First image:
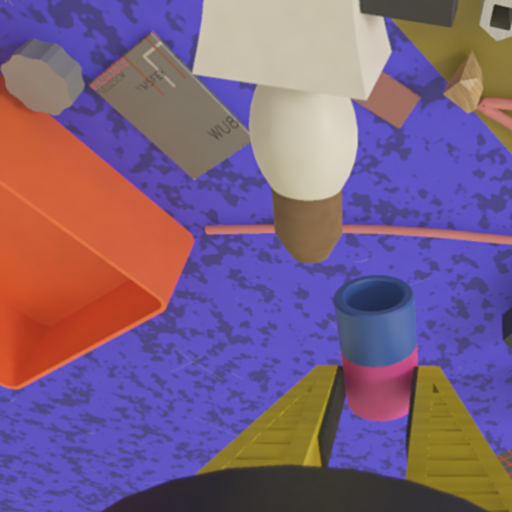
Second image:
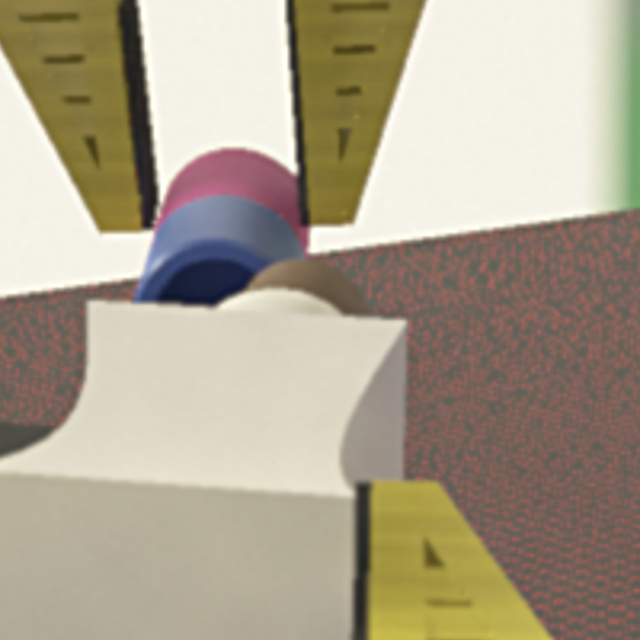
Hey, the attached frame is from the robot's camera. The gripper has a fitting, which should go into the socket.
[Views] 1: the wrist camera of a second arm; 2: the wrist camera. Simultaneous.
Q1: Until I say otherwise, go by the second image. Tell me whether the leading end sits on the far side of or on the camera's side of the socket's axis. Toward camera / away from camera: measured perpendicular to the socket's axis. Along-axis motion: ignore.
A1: camera's side
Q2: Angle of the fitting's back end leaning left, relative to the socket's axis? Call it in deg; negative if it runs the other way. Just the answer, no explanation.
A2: 7
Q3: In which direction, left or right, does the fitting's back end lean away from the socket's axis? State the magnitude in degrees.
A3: 7 deg left
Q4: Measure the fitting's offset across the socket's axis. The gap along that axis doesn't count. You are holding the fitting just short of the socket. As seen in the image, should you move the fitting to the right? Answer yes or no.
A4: No
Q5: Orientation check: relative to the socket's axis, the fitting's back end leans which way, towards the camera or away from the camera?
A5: towards
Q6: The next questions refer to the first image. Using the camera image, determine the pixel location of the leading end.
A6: (309, 252)
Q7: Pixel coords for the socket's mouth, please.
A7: (374, 294)
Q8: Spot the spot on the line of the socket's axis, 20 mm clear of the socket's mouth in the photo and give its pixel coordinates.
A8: (363, 185)
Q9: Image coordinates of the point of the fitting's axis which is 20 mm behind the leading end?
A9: (304, 128)
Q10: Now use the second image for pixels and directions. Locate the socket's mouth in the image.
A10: (217, 319)
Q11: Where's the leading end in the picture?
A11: (312, 304)
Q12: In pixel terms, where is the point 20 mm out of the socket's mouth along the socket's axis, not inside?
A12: (197, 424)
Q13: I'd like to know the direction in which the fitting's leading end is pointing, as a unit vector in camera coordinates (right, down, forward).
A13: [0.10, -0.42, 0.90]
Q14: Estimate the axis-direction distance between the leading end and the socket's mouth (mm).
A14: 11.1
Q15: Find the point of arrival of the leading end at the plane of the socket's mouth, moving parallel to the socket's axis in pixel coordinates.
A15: (316, 252)
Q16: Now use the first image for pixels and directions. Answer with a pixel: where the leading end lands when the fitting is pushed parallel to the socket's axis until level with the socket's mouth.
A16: (319, 311)
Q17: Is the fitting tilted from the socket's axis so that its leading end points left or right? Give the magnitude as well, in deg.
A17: 6 deg left
